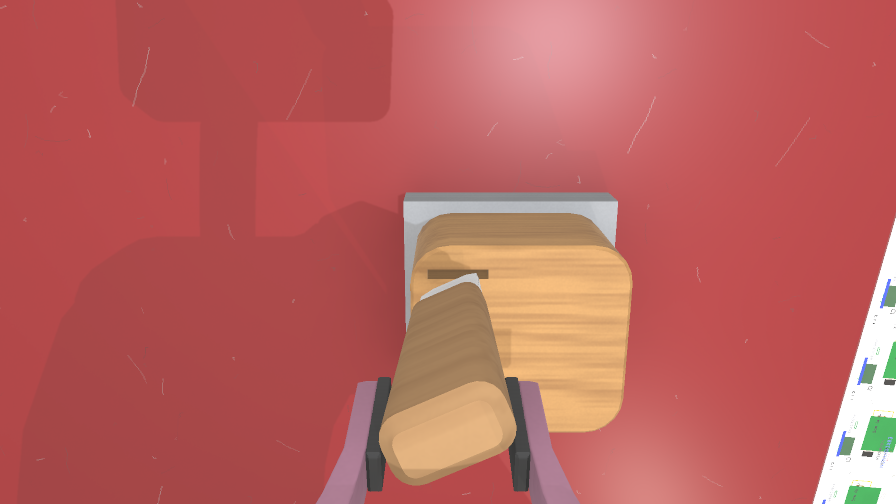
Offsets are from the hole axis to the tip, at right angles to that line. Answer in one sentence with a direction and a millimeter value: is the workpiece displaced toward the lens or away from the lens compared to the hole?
It is displaced 2.4 mm away from the lens.
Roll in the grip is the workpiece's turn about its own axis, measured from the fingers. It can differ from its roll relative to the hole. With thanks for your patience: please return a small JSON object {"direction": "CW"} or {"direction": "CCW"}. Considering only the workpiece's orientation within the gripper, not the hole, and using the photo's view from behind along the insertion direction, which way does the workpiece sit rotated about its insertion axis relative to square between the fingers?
{"direction": "CCW"}
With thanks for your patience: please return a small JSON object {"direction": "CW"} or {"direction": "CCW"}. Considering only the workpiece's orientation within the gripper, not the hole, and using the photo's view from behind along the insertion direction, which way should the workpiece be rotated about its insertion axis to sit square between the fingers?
{"direction": "CW"}
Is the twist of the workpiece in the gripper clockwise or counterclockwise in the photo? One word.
counterclockwise
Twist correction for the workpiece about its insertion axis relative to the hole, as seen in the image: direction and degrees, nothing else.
clockwise 24°
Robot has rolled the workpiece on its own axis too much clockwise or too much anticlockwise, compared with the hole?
anticlockwise
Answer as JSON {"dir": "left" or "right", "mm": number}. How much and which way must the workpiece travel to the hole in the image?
{"dir": "right", "mm": 2.5}
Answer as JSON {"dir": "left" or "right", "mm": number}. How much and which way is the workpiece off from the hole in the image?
{"dir": "left", "mm": 2.5}
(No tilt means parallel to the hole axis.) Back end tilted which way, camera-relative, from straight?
Toward the camera.
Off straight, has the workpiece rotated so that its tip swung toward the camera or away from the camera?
Away from the camera
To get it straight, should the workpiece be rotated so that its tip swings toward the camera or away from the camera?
Toward the camera
